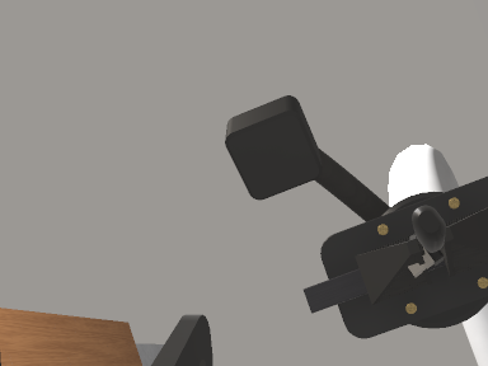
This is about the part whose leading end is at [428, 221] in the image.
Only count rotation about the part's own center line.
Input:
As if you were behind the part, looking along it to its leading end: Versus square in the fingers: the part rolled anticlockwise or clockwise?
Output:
clockwise

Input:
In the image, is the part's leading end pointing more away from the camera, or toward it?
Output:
toward

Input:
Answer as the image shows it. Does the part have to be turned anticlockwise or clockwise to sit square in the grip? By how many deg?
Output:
clockwise, 17 deg
